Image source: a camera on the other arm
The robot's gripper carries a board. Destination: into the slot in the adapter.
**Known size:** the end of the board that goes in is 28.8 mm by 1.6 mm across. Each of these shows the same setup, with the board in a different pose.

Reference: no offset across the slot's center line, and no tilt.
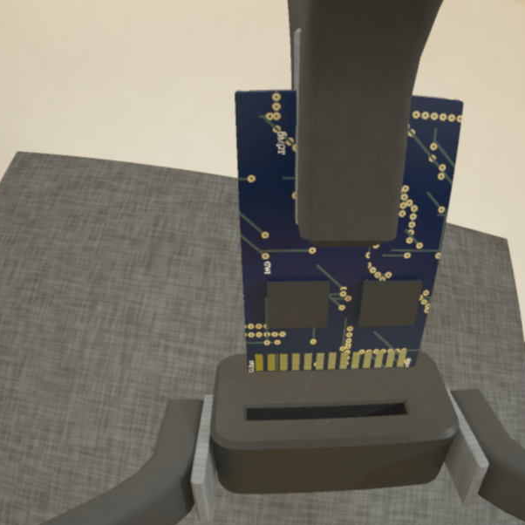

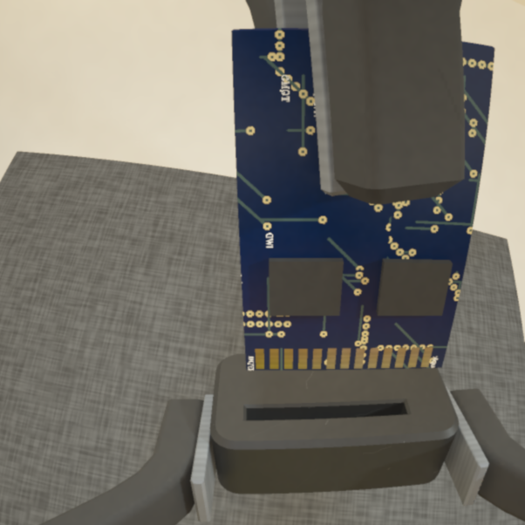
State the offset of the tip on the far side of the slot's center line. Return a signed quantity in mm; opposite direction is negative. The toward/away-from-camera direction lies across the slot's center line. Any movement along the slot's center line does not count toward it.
-8
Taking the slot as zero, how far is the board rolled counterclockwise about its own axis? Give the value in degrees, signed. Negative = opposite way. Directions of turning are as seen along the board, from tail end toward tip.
-2
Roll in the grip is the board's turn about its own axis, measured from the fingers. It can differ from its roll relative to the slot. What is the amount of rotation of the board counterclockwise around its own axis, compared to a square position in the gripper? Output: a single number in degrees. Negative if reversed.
-21
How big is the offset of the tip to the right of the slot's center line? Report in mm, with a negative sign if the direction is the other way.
2
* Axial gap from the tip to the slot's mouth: 19 mm

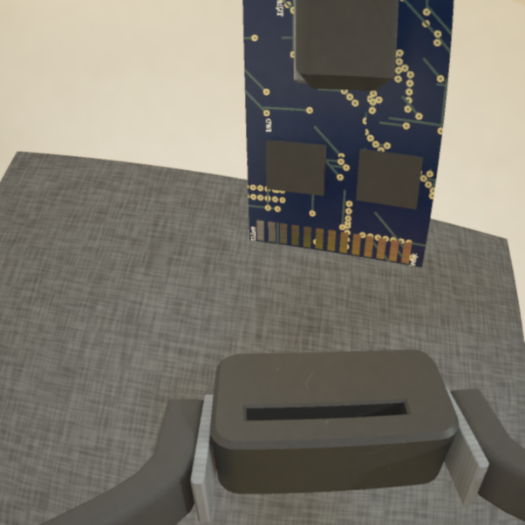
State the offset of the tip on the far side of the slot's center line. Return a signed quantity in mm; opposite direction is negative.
8
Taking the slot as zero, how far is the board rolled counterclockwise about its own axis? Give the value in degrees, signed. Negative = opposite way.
-20
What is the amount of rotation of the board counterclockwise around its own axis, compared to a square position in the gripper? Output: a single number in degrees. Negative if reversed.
-20
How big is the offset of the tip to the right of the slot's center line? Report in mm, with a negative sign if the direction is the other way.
-1
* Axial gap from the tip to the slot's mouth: 28 mm

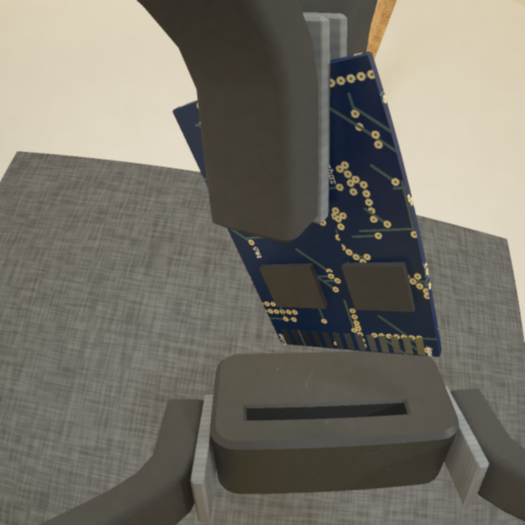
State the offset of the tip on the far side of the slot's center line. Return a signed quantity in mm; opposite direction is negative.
1
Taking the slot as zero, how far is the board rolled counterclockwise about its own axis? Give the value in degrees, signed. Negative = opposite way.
-30
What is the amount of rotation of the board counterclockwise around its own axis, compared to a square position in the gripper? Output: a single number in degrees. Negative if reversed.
0
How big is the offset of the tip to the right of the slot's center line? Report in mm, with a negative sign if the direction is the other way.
4
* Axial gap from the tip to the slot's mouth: 15 mm

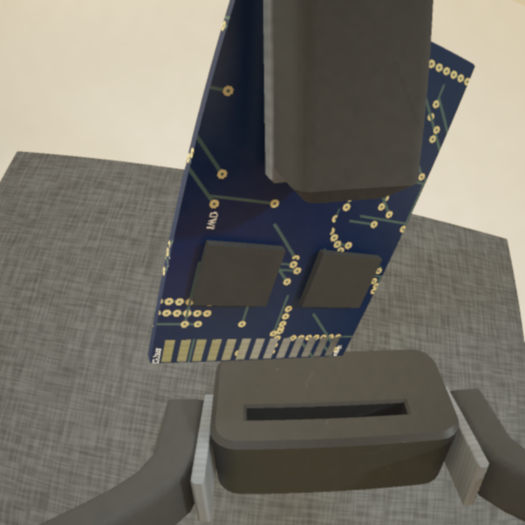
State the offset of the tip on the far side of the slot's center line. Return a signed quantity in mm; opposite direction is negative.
-11
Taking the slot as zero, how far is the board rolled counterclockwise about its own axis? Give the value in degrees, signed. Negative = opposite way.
21
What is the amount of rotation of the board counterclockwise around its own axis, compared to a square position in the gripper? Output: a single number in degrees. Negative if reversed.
8
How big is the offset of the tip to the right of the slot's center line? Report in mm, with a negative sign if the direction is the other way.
-12
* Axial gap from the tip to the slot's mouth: 22 mm

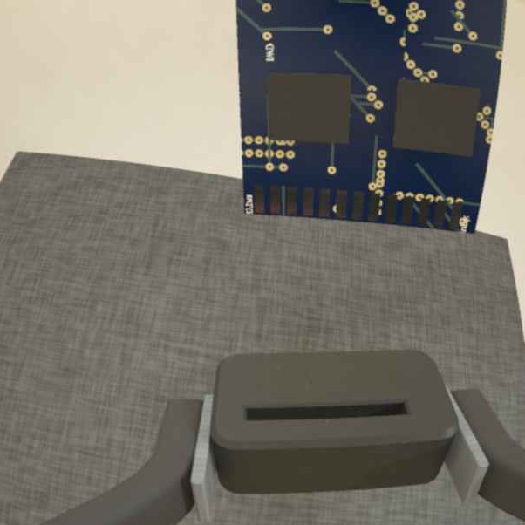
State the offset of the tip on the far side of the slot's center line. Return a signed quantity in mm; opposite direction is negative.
-6
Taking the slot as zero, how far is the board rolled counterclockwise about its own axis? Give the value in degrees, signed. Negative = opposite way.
-12
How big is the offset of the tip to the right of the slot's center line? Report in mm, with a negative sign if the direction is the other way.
2
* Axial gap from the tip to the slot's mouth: 40 mm

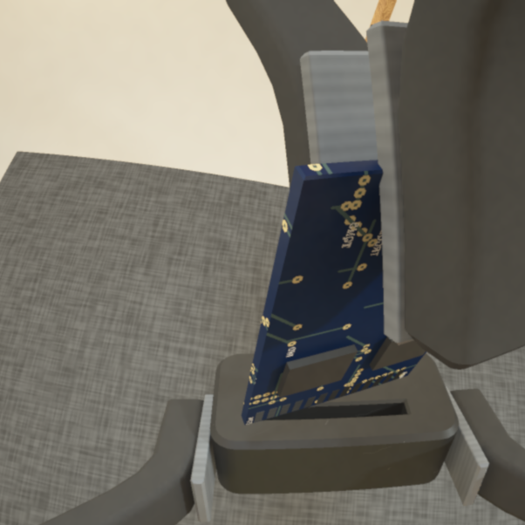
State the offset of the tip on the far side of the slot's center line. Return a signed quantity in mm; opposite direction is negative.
-7
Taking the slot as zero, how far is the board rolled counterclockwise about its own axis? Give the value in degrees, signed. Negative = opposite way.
20
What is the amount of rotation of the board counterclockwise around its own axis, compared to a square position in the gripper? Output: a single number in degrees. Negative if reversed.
3
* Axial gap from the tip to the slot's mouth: 11 mm

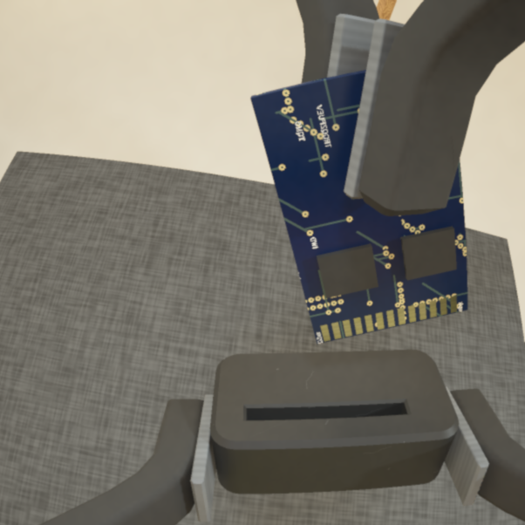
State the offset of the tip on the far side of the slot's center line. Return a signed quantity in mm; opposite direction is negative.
11
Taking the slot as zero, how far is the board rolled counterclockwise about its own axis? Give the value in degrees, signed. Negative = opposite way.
0
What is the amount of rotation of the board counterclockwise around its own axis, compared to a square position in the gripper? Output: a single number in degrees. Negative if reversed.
-23
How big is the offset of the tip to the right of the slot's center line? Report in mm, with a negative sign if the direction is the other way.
9
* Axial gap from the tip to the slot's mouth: 14 mm
